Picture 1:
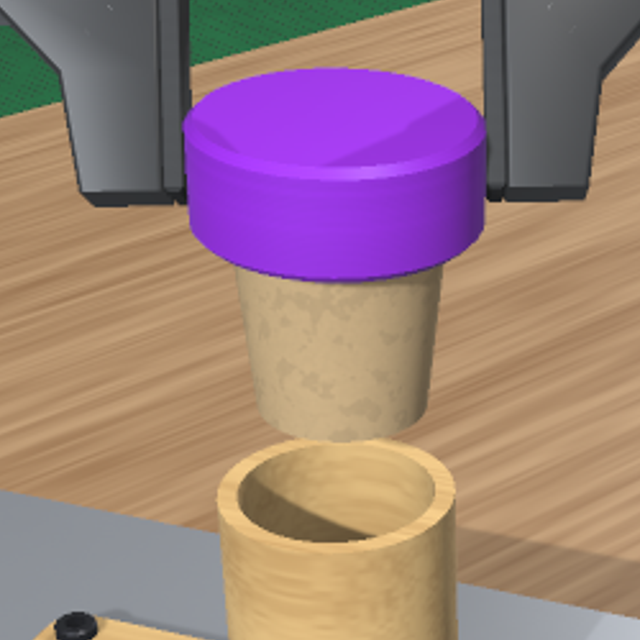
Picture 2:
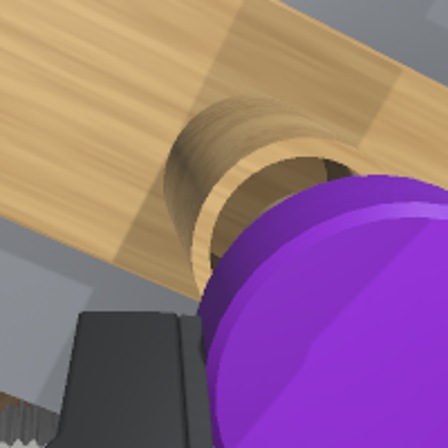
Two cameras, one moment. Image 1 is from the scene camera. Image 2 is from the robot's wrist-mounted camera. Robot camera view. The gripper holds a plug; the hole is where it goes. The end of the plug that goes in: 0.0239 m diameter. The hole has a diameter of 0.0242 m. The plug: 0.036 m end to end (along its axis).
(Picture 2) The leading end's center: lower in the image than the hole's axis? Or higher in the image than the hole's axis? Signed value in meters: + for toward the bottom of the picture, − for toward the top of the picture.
-0.0004

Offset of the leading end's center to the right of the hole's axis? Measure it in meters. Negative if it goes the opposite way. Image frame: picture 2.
-0.0013

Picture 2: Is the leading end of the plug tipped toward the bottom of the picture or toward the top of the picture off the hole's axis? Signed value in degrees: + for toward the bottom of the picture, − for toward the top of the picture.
0

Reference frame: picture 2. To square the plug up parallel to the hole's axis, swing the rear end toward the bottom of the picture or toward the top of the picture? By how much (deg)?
0°

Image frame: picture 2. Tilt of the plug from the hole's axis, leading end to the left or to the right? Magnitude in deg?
Right, 1°

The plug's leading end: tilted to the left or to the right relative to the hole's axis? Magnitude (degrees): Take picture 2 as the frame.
Right, 1°
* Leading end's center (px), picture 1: [342, 402]
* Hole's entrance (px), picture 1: [336, 491]
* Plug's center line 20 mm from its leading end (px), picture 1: [339, 246]
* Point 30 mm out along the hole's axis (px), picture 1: [325, 266]
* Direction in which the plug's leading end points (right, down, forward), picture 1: [-0.05, 0.85, 0.53]
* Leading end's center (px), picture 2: [310, 272]
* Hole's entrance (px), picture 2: [299, 248]
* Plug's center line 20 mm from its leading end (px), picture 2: [348, 329]
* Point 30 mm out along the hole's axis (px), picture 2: [358, 323]
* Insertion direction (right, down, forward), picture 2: [-0.04, -0.43, 0.90]
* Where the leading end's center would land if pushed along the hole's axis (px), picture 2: [290, 246]
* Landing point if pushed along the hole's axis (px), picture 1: [347, 492]

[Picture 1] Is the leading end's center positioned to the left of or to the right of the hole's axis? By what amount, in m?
Right, 0.0013 m

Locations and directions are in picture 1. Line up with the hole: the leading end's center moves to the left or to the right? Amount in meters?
Left, 0.0013 m
